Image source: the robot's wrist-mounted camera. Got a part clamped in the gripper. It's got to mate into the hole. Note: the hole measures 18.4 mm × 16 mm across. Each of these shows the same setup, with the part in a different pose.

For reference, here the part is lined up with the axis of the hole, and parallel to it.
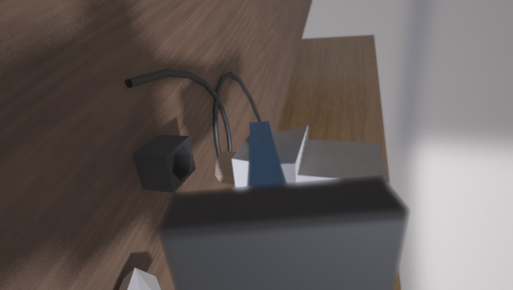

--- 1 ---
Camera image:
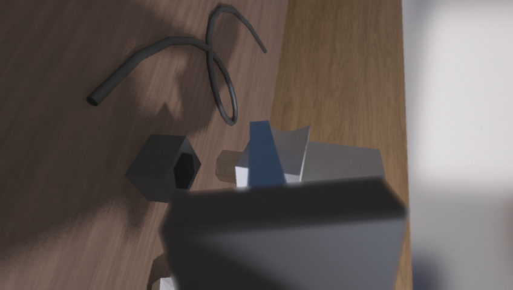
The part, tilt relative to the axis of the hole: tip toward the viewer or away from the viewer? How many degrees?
4° toward
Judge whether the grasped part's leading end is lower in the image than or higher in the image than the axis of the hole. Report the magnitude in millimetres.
4.1 mm higher
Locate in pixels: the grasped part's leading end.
[220, 165]

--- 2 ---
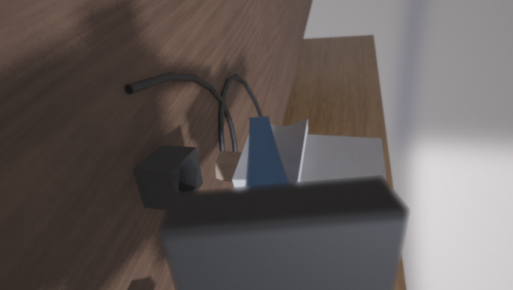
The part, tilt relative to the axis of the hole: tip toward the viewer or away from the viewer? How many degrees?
1° toward
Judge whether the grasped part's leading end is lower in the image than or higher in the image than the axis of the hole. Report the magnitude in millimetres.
7.2 mm higher
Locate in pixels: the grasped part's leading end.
[220, 165]

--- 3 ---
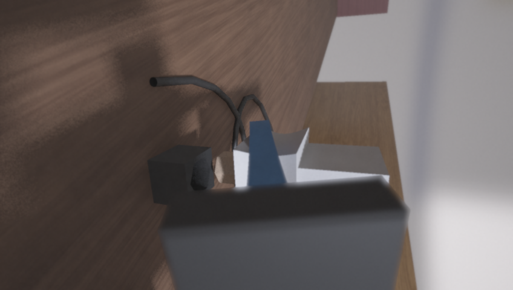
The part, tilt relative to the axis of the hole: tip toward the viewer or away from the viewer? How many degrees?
2° toward
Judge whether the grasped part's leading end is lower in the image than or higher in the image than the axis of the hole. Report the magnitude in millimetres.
5.5 mm higher
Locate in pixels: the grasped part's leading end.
[220, 166]

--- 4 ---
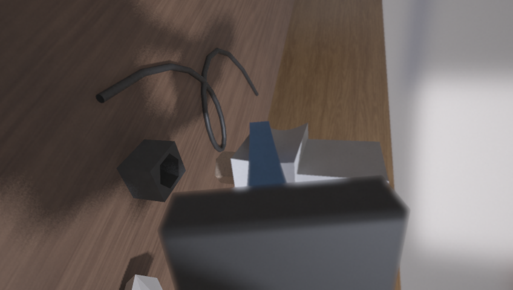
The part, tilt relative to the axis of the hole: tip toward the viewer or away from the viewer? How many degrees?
1° away
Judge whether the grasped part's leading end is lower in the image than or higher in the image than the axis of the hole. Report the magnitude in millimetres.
4.3 mm higher
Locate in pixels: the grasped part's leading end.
[221, 167]

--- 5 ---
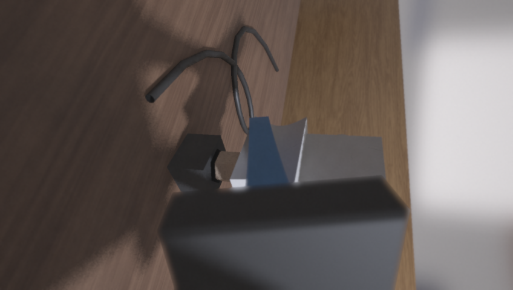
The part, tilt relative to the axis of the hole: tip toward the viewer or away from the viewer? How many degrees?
0°
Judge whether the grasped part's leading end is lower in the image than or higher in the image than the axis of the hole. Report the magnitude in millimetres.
0.1 mm higher
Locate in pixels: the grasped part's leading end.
[220, 166]

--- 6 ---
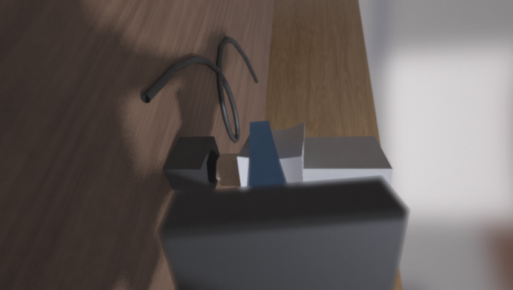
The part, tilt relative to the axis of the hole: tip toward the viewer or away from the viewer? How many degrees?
0°
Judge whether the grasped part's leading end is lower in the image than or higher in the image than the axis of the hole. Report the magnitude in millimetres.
1.3 mm lower
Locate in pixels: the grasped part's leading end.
[220, 169]

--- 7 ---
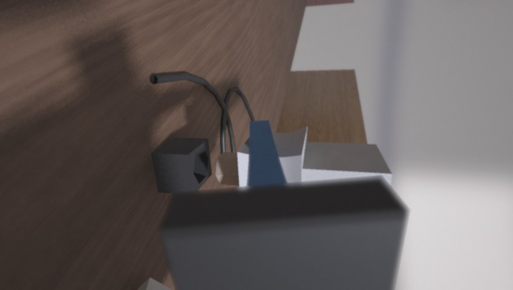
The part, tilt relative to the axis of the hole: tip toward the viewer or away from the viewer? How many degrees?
0°
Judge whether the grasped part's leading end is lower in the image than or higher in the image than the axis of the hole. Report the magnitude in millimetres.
0.7 mm lower
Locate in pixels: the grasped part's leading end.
[220, 167]
